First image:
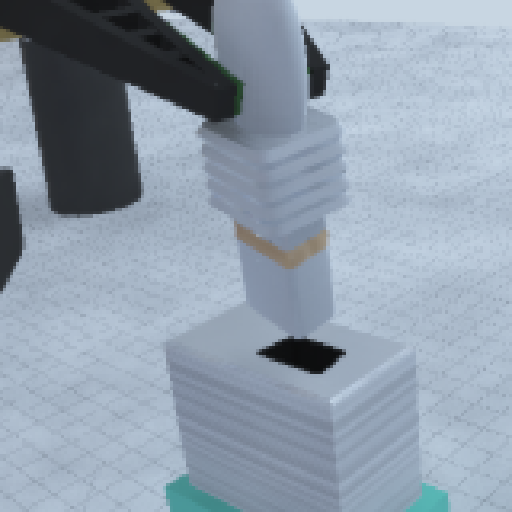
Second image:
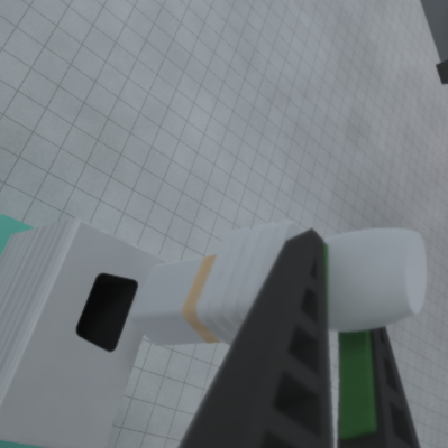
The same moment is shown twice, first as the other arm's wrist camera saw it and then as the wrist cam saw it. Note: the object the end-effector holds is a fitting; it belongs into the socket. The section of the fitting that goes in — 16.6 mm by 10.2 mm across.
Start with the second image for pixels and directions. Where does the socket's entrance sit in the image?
[107, 309]
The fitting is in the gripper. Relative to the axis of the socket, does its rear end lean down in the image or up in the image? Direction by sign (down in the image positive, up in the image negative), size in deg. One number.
-2.9
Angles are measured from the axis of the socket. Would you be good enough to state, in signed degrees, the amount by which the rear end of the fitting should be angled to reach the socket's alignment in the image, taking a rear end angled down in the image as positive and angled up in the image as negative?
+2.9°
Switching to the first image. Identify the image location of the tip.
[293, 311]
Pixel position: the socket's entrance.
[303, 353]
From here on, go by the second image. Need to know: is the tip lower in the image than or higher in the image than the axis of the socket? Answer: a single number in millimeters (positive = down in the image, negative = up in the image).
-1.1
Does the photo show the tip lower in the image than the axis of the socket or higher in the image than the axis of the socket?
higher
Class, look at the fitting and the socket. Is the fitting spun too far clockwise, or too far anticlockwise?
clockwise
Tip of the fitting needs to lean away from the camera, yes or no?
Yes
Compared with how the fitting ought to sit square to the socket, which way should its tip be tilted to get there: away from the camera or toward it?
Away from the camera
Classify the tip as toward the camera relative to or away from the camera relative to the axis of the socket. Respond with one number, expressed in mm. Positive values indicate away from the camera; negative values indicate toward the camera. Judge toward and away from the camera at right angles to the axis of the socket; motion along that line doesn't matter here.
4.9
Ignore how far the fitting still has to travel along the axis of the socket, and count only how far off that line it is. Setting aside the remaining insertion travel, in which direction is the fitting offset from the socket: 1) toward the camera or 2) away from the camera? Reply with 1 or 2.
2
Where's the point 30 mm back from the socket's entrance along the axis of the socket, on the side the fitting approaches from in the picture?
[190, 306]
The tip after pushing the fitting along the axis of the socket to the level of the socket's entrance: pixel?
[128, 303]
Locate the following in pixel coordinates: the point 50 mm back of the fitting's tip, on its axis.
[362, 277]
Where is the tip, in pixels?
[156, 302]
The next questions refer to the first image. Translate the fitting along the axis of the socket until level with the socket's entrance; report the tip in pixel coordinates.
[299, 366]
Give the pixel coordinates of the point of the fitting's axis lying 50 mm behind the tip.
[259, 48]
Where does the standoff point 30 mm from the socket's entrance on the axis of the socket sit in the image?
[287, 205]
